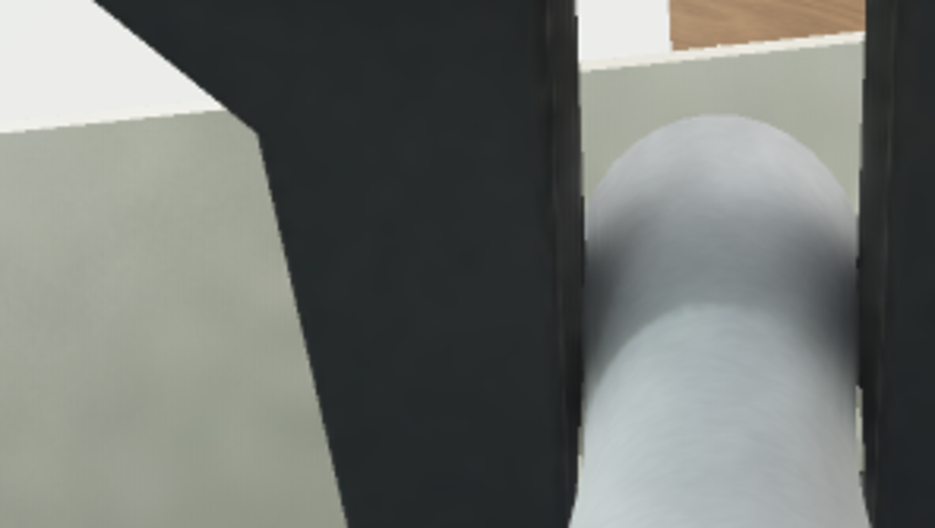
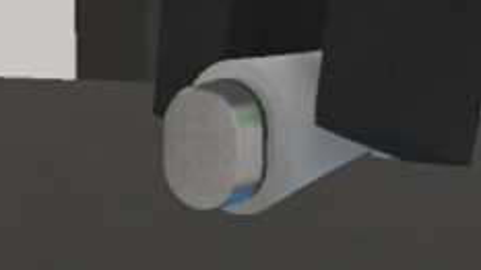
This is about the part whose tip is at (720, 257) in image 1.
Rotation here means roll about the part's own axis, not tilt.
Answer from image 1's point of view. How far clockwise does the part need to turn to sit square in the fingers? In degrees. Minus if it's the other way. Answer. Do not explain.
3.7
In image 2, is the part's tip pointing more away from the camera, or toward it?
toward
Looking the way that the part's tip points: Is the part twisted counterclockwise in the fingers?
yes
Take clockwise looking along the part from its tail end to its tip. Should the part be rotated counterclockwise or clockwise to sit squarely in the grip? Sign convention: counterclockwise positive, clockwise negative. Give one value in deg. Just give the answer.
-3.7
